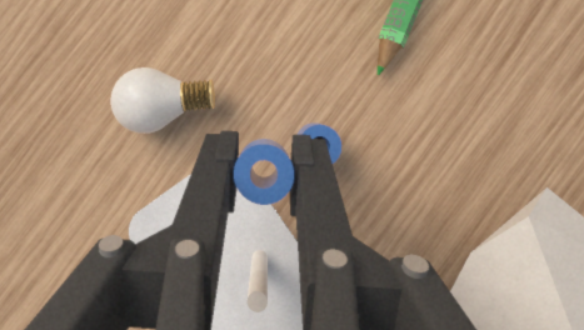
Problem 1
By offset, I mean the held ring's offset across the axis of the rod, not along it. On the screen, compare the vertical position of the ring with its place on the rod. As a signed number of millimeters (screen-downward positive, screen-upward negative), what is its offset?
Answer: -42.7 mm
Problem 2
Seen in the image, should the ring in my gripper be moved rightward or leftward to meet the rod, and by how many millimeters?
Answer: Leftward, 2.4 mm
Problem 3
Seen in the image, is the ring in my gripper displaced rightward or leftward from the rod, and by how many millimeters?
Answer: Rightward, 2.4 mm
